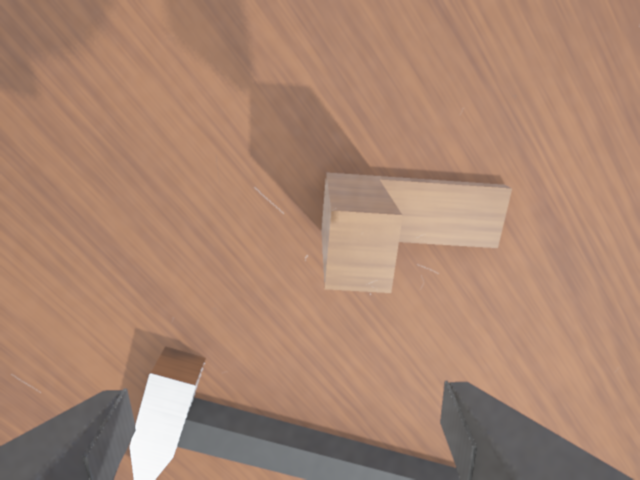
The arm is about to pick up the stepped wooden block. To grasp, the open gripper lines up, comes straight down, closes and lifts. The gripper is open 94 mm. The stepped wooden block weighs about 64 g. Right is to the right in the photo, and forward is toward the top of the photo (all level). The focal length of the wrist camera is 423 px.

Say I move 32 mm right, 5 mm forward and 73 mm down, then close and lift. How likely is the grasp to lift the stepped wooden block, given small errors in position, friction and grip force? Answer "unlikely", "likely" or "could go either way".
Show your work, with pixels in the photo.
Open fingertips: (264, 283) and (467, 279)
Their height above the table: 68 mm
Way in: clear.
The fingers overlap it by 7 mm from their tips.
Width at the pads: 30 mm
Once gripped, the pads press on it head-on.
Weight: about 64 g
Center of mass: (376, 221), 19 mm horizontally from the middle of where it's gripped
The pads can hold that.
Answer: likely
